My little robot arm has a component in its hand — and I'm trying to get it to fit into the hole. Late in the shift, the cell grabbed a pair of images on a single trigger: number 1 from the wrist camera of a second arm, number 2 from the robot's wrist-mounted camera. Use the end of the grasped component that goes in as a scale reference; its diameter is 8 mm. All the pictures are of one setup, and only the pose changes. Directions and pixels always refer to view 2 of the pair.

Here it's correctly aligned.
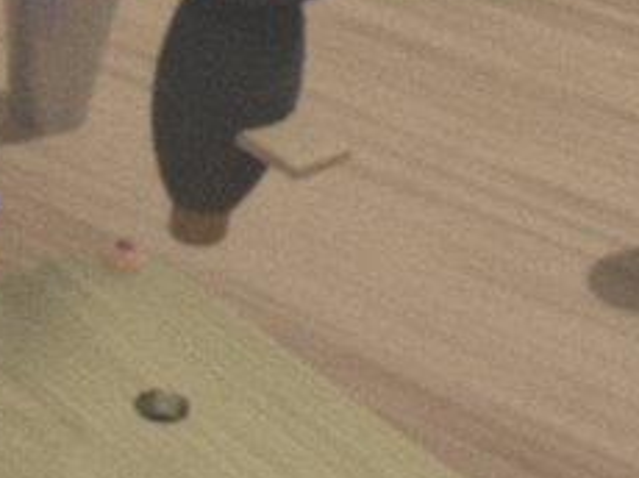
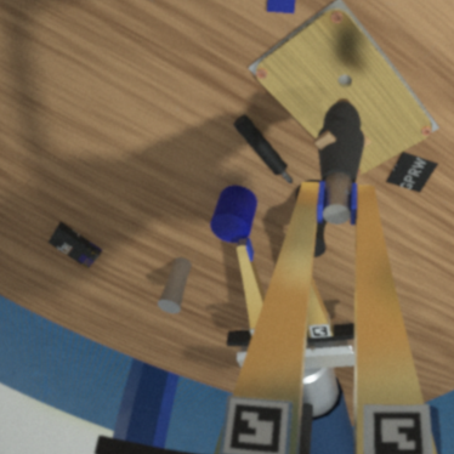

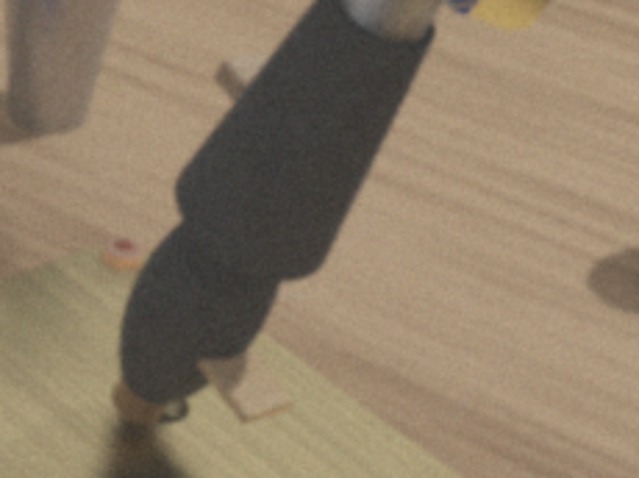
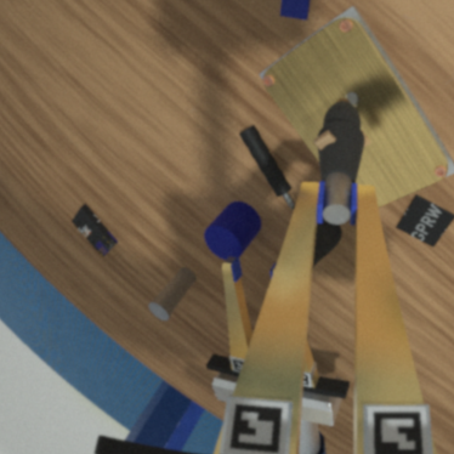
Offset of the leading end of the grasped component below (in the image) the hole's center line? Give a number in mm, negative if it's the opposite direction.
2.3

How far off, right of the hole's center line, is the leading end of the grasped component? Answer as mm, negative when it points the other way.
-4.3

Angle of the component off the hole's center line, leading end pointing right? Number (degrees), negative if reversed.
-16

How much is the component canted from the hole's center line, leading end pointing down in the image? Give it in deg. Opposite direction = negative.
-9

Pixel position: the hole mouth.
[352, 99]

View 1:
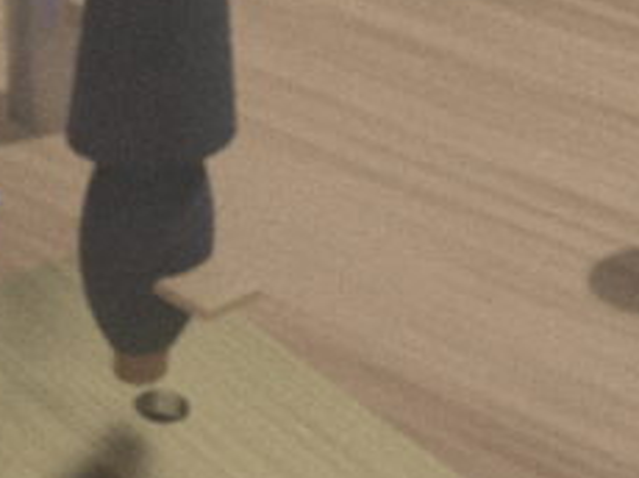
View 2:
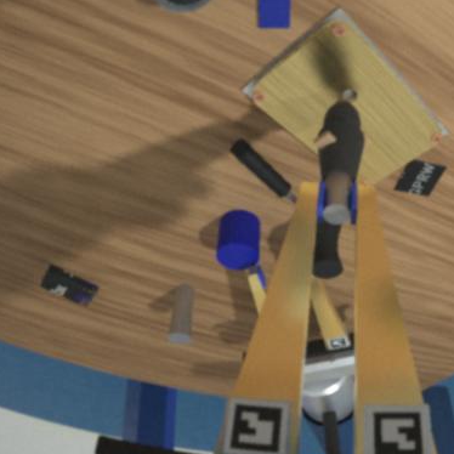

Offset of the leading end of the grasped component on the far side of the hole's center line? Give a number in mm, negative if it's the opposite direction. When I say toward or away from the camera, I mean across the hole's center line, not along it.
0.3

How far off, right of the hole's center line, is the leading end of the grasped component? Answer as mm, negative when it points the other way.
-4.2

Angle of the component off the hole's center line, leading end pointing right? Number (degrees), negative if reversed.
6

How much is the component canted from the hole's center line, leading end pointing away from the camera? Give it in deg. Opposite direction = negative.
5

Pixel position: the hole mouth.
[349, 96]

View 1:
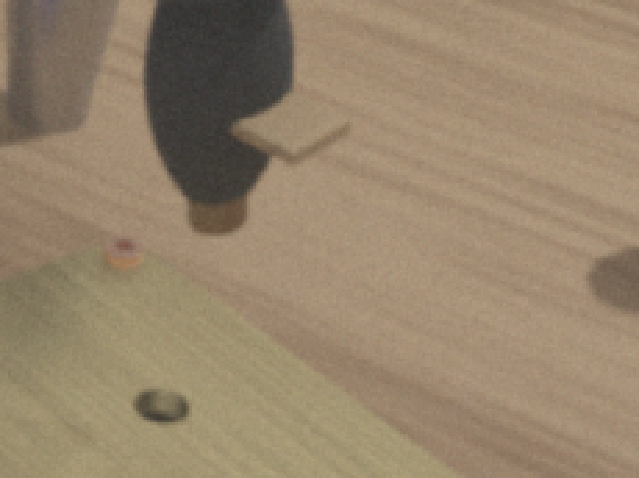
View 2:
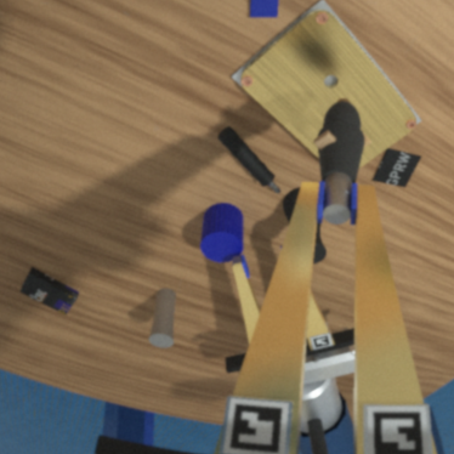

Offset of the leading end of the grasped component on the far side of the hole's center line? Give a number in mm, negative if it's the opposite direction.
0.9

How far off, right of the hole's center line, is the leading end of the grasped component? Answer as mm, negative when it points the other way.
2.2

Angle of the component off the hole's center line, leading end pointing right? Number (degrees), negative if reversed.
11

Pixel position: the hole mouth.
[331, 81]

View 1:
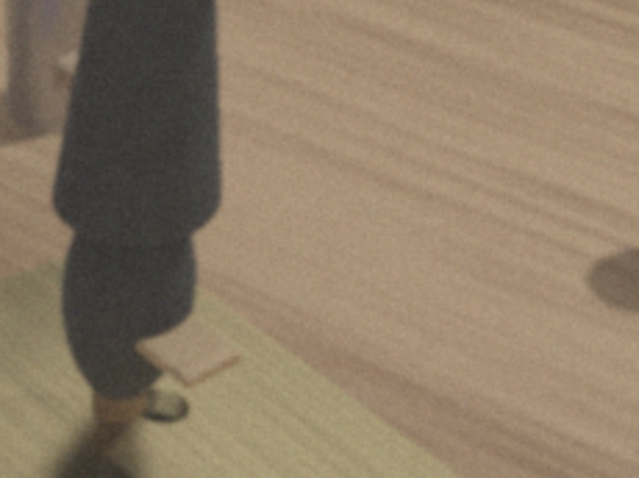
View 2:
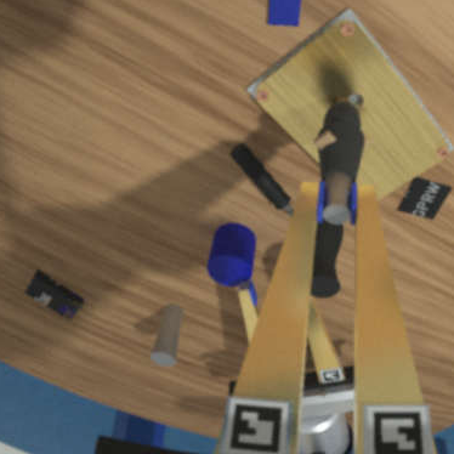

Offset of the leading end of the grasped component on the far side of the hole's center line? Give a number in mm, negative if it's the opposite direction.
0.6

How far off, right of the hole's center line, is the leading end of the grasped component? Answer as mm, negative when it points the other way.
-6.6

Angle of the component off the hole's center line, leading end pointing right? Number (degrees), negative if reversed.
6

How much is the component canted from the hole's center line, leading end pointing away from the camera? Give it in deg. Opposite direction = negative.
-4

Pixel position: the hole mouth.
[355, 100]
